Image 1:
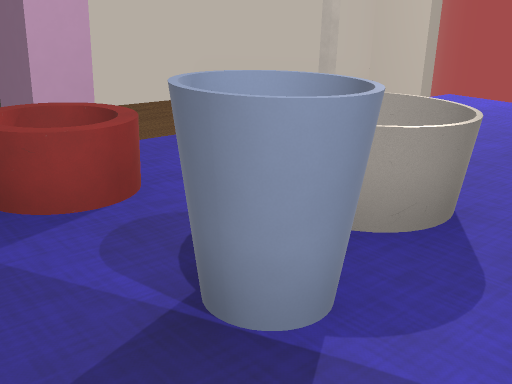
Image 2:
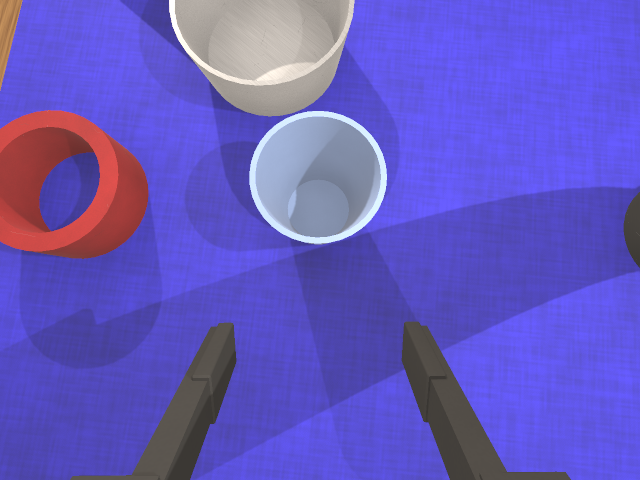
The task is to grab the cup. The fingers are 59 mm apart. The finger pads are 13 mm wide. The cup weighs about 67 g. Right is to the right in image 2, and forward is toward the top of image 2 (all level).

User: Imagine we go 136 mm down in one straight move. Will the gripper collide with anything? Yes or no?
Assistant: No
